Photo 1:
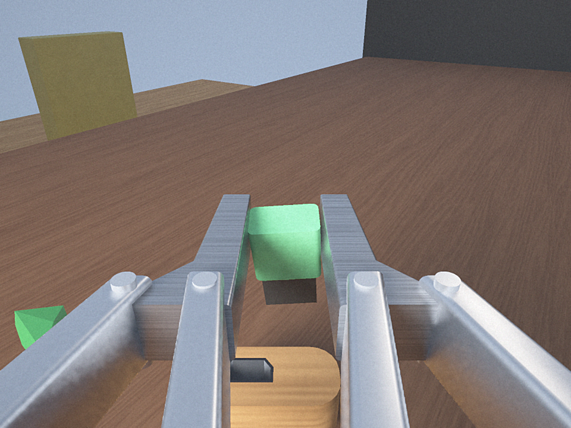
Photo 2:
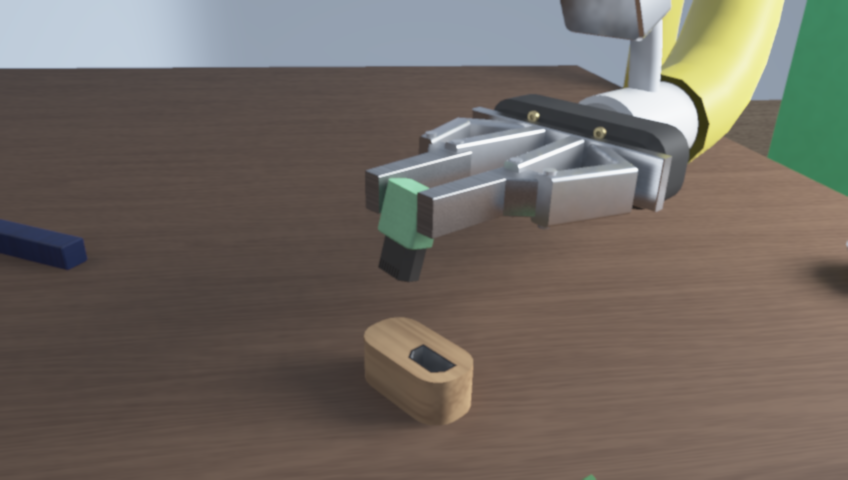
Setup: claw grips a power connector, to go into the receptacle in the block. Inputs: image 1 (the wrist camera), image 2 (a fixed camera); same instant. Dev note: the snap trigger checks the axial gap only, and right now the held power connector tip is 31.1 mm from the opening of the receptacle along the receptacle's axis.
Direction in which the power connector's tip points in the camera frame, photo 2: [-0.23, 0.92, 0.32]
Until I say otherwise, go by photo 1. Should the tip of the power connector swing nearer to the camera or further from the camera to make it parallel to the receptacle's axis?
Nearer
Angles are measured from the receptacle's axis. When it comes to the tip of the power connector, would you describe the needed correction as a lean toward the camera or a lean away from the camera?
Toward
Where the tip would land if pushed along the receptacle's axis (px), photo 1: (290, 361)
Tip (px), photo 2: (395, 273)
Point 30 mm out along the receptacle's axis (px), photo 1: (243, 303)
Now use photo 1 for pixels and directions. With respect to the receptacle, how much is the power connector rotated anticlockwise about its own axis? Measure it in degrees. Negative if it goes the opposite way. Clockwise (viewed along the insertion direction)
0
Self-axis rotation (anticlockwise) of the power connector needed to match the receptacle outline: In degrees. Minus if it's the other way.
0
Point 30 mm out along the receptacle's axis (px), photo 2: (431, 288)
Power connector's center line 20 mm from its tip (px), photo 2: (408, 221)
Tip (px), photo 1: (291, 293)
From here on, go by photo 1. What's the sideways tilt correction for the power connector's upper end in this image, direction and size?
Right, 5°
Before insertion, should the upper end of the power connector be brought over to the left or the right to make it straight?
right
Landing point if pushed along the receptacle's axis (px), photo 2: (395, 345)
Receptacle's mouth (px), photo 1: (247, 369)
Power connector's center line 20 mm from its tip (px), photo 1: (286, 250)
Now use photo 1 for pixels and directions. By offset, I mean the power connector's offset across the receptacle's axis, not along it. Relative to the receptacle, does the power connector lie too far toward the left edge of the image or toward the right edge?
It lies too far toward the right edge.
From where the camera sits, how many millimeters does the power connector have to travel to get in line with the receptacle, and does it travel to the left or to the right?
15.5 mm, to the left
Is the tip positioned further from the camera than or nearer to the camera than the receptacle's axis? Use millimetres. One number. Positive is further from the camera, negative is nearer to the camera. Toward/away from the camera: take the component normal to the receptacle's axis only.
2.7
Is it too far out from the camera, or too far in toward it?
Too far out from the camera, 2.7 mm.
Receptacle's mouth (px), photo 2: (429, 359)
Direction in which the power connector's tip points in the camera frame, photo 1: [0.07, 0.75, 0.65]
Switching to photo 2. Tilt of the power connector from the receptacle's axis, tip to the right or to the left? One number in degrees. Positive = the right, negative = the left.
-12
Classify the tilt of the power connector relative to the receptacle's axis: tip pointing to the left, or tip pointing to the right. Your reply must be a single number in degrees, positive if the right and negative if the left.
-12
